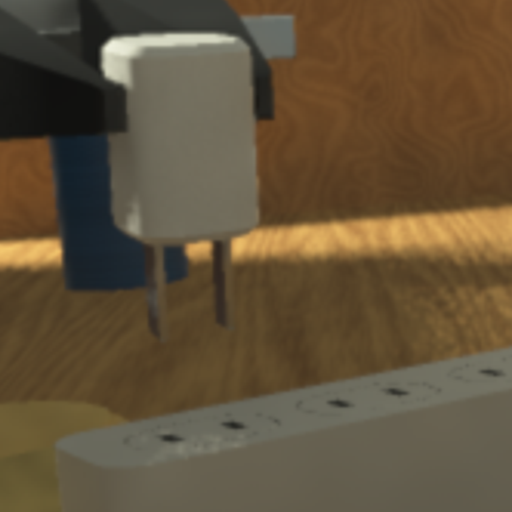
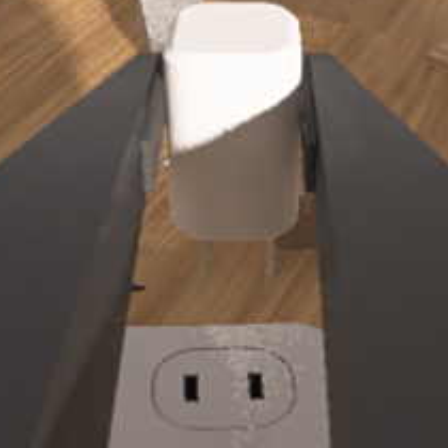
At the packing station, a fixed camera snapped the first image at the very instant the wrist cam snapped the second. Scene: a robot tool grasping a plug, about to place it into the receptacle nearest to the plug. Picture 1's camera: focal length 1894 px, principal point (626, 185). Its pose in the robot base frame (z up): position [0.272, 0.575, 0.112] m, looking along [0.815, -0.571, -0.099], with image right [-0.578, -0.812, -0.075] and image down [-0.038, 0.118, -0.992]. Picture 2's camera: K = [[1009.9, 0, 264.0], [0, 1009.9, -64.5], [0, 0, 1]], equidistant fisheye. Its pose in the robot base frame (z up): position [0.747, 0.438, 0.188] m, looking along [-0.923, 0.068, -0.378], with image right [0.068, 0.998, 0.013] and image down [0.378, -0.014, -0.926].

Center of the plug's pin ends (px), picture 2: (236, 287)
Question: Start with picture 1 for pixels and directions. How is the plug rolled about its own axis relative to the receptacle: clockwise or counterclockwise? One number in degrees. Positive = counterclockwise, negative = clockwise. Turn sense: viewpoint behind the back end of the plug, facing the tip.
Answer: -4
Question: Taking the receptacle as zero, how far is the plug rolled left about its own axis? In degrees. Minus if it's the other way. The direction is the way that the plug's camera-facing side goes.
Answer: 4
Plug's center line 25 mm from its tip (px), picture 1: (184, 198)
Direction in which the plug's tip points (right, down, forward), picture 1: [0.02, 0.99, 0.17]
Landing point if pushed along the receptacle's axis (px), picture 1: (203, 440)
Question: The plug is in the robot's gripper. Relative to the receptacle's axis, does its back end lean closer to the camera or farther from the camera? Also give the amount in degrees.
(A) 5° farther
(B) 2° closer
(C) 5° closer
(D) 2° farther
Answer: C
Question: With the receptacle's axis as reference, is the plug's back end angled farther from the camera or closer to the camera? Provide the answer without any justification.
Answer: Closer
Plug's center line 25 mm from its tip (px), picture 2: (234, 176)
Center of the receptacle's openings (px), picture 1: (202, 431)
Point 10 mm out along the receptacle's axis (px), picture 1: (197, 380)
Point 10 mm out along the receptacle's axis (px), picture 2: (223, 352)
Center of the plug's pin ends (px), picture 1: (192, 332)
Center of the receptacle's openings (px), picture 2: (223, 387)
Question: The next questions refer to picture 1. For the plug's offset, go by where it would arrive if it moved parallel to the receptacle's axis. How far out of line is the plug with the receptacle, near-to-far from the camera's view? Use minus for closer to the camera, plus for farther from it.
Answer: -8.0 mm
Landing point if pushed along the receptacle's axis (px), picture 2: (236, 360)
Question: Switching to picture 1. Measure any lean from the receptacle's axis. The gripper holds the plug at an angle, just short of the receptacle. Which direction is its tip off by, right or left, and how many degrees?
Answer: Left, 2 degrees
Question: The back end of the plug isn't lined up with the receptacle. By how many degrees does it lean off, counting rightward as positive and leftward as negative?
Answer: +2°
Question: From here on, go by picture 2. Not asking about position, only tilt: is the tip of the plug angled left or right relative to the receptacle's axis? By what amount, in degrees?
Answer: 1° right
